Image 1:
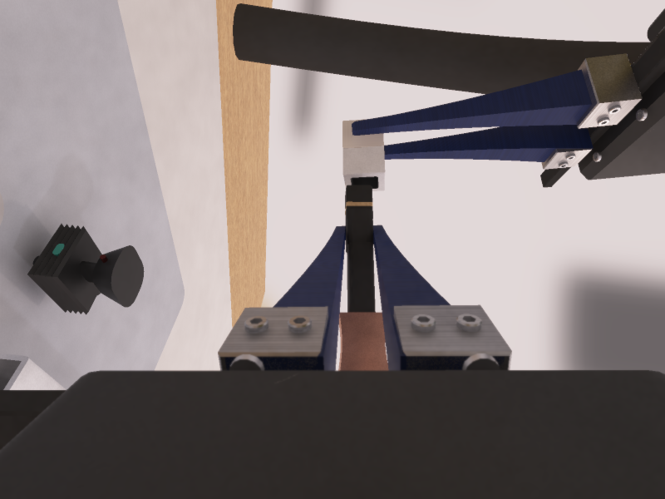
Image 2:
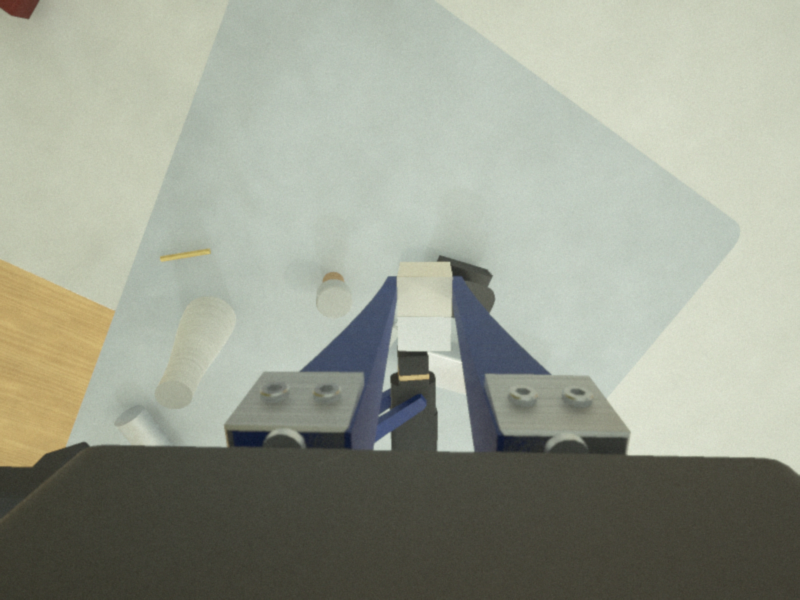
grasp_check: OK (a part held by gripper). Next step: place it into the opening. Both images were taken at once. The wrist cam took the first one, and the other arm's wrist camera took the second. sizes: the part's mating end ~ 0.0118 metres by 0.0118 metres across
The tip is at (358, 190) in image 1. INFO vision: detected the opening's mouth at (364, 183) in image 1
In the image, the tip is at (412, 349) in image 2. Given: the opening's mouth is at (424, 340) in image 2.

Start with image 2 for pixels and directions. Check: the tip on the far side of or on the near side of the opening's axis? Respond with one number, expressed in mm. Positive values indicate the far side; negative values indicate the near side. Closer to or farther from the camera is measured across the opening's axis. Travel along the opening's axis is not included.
3.1
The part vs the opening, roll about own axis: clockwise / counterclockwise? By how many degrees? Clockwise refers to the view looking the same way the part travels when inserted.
Clockwise, 8°
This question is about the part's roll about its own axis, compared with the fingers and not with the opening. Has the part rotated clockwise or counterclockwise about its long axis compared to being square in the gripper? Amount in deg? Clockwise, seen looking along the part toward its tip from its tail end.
Clockwise, 5°
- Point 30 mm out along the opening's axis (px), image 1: (366, 242)
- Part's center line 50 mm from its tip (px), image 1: (360, 297)
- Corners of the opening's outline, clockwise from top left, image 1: (350, 177), (378, 176), (378, 188), (352, 189)
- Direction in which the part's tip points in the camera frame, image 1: [0.00, -0.96, 0.28]
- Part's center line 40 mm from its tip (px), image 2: (413, 433)
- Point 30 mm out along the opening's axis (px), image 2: (423, 405)
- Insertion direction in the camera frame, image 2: [-0.01, -0.94, -0.34]
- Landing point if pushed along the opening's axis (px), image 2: (412, 336)
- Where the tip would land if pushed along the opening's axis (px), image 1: (358, 179)
